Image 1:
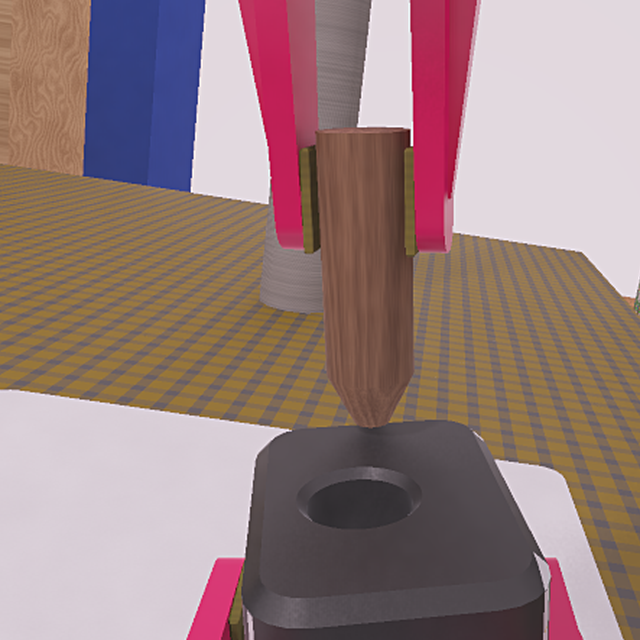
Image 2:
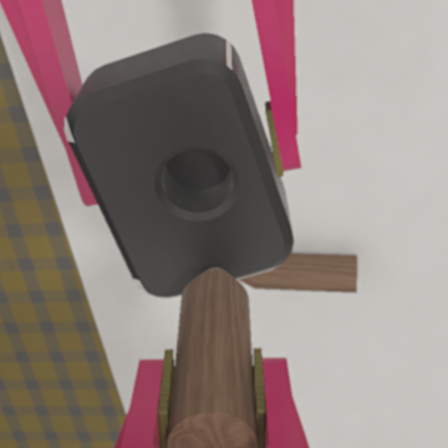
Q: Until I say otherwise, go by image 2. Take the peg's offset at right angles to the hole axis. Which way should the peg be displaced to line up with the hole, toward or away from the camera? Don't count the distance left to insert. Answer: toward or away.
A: toward
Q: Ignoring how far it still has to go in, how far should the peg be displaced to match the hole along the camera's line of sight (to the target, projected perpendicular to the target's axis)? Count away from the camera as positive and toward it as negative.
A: -21.7 mm
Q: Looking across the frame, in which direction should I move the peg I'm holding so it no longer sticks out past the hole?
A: To the left.
